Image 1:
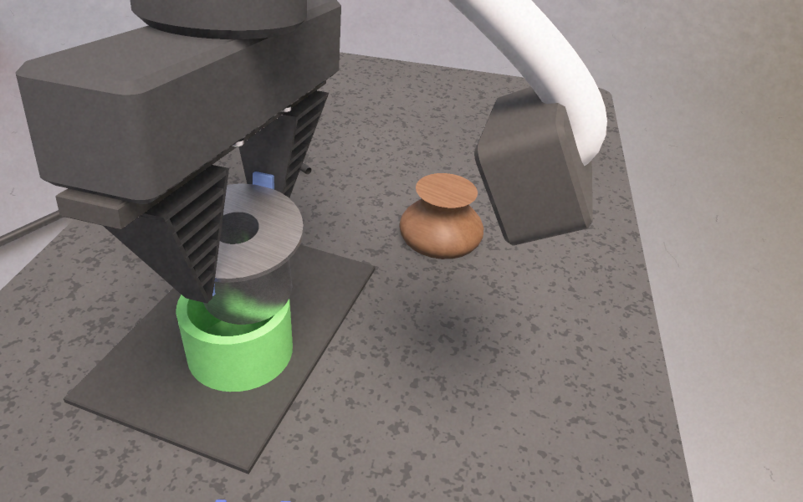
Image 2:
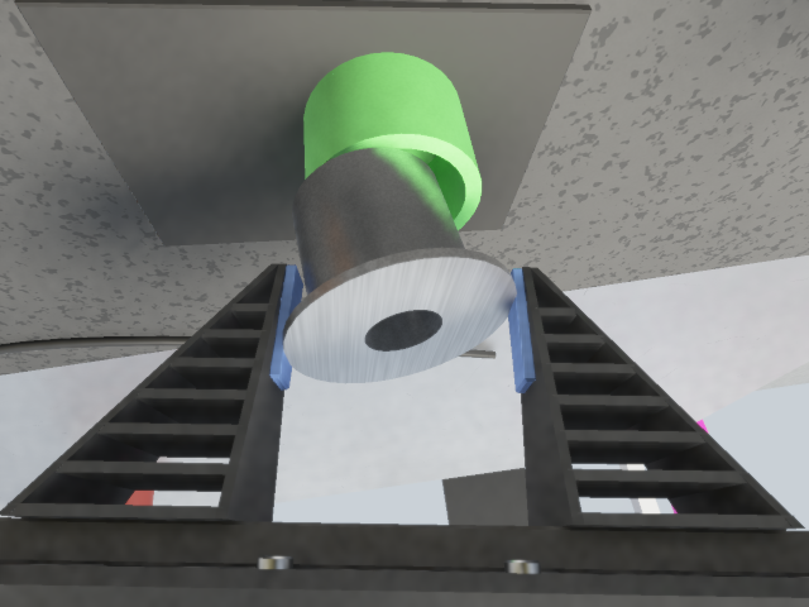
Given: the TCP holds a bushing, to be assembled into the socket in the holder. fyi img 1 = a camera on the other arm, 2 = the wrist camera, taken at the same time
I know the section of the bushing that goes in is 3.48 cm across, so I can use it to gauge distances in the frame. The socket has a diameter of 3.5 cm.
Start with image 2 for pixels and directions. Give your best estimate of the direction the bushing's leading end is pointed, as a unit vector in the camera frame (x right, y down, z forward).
[-0.26, -0.83, 0.50]

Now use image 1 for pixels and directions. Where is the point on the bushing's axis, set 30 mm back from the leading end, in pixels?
[237, 235]

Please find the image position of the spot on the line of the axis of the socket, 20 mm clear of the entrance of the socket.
[228, 263]

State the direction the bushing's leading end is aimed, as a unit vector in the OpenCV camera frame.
[-0.06, 0.68, 0.73]

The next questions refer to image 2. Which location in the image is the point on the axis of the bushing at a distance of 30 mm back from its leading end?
[399, 315]

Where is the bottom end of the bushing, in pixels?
[367, 207]

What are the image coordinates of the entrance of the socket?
[394, 204]

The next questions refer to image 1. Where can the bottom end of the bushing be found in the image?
[247, 288]

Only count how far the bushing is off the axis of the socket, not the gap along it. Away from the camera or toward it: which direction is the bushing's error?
Away from the camera.

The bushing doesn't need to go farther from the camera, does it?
No, it doesn't.

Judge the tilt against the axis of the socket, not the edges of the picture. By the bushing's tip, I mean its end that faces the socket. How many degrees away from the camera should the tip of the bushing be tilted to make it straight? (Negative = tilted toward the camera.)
-8°

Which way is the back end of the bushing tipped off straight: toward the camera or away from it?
The back end is tipped toward the camera.

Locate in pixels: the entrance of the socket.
[233, 303]

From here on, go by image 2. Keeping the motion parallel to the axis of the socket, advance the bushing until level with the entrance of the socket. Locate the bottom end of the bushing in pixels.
[366, 199]

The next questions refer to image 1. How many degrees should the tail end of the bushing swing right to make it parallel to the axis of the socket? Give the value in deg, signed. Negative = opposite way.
2

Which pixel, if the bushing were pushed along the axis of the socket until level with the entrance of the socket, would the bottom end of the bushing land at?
[248, 293]
